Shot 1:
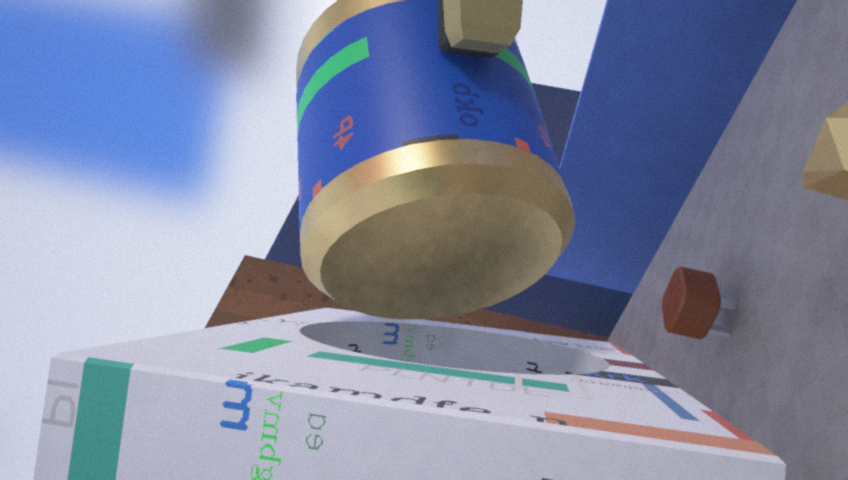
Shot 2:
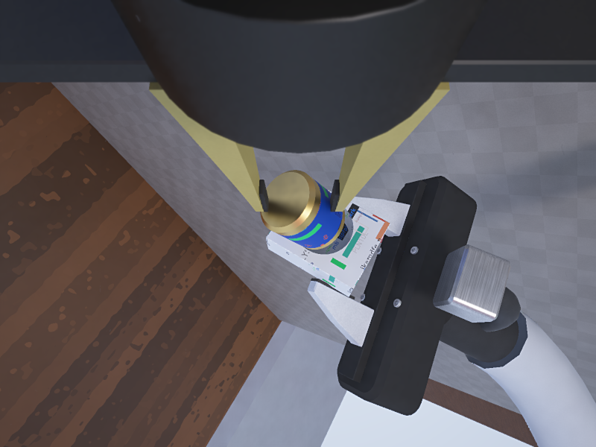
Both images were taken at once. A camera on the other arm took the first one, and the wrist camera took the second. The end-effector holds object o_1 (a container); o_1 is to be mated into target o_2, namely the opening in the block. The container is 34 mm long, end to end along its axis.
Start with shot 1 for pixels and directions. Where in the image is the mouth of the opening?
(452, 342)

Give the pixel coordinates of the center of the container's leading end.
(442, 266)

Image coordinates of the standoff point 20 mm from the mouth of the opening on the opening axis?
(471, 164)

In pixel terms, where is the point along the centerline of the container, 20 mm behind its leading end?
(419, 136)

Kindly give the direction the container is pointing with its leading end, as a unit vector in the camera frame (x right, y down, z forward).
[0.14, 0.83, -0.54]

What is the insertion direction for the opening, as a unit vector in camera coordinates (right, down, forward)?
[-0.11, 0.99, -0.06]

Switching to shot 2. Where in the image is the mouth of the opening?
(323, 226)

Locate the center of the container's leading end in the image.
(320, 222)

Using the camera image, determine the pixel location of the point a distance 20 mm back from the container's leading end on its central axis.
(300, 209)

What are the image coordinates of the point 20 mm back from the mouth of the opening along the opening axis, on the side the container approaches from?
(325, 210)

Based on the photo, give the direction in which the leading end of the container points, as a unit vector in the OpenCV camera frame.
[0.54, 0.31, 0.78]

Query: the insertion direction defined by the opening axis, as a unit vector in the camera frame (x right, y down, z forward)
[0.00, 0.39, 0.92]

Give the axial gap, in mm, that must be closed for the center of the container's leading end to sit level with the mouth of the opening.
8 mm

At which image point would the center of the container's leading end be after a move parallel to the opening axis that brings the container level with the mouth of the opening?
(319, 227)

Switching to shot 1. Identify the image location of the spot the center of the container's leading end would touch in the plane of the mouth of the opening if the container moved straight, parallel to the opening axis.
(435, 338)

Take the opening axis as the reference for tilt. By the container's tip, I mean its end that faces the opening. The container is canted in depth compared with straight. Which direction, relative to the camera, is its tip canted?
Toward the camera

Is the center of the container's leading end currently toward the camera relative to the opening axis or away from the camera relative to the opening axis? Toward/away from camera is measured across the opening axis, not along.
away

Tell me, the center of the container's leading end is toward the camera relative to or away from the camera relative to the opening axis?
away

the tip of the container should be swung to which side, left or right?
left

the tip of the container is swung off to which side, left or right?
right

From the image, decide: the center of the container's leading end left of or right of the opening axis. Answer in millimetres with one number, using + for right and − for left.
-2

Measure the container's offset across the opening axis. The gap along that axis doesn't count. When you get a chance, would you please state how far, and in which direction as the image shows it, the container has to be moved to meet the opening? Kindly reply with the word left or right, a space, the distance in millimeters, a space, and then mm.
right 2 mm

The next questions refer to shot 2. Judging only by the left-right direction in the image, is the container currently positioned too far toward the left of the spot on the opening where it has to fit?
Yes

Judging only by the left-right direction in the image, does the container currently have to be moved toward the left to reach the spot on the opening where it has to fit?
No

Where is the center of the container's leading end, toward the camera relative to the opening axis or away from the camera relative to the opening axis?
toward

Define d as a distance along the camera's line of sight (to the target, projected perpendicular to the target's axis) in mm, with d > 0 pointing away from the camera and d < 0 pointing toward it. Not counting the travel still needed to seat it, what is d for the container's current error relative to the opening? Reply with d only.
-1

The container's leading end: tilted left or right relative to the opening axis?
right

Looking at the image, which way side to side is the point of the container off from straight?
Right
